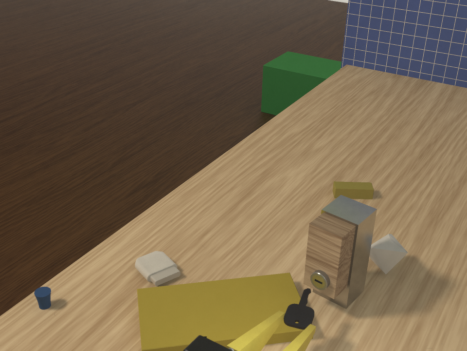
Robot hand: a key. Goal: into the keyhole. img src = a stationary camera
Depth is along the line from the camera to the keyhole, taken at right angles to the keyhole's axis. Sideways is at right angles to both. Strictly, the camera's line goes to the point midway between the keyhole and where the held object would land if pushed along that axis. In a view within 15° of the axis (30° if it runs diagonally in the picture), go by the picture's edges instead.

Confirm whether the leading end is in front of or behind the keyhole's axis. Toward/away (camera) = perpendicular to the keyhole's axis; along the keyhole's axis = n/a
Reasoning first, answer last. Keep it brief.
Leading end at (309, 289), keyhole at (318, 281)
Gap along the axis ≈ 18.3 mm
Pushed straight in, it lands at (319, 279)
Its miss has a component of 2.0 px toward the viewer
Scale that way ≈ 0.71 px/mm
Offset = 2.0 / 0.71 = 2.8 mm
=> In front
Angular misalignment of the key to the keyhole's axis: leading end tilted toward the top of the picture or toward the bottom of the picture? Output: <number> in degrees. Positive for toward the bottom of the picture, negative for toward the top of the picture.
-20
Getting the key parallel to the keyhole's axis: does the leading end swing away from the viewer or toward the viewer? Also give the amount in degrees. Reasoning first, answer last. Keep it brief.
Leading end at (309, 289)
30 mm back along its center line: (300, 312)
If it were straight, that would be at (290, 305)
The difference has a component of 1.3 px toward the viewer
At about 0.71 px/mm, that's 1.3 / 0.71 = 1.8 mm
Its tail end leans asin(1.8 / 30) = 3° that way, so its leading end points away from the viewer
=> Toward, 3 deg
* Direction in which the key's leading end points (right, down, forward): [0.35, -0.55, 0.76]
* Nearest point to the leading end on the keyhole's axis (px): (308, 291)
